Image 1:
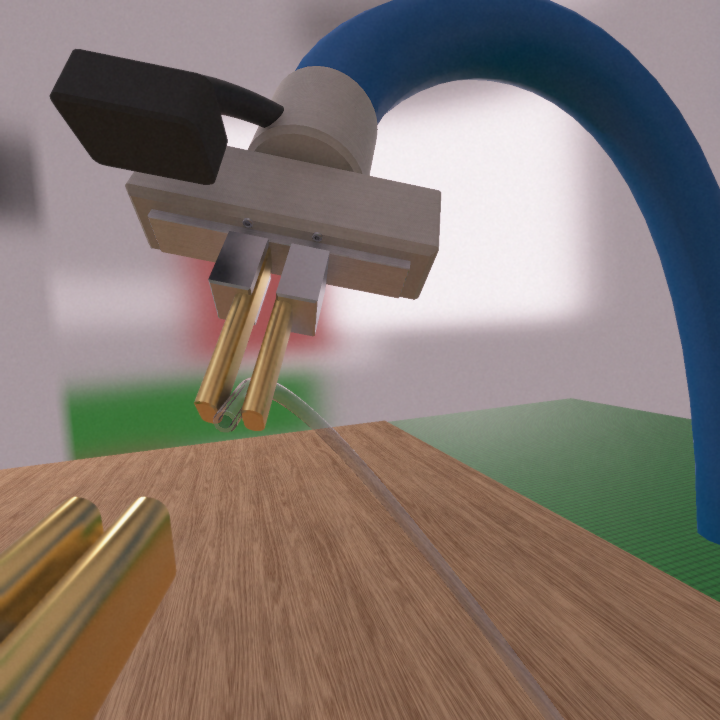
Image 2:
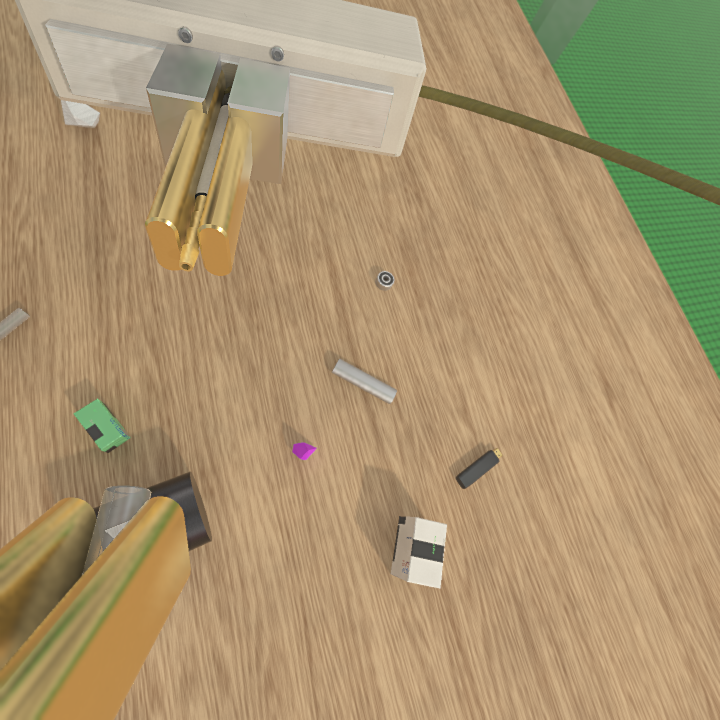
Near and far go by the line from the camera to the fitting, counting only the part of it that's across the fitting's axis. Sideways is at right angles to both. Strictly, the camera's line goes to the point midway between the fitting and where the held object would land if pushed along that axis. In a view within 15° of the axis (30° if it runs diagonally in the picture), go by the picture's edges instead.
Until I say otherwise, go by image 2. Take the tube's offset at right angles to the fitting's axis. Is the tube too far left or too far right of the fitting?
right
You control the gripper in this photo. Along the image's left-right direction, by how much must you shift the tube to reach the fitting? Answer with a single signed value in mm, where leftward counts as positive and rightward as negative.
+0.7 mm
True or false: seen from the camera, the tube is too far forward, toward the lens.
False
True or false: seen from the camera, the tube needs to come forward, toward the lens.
True
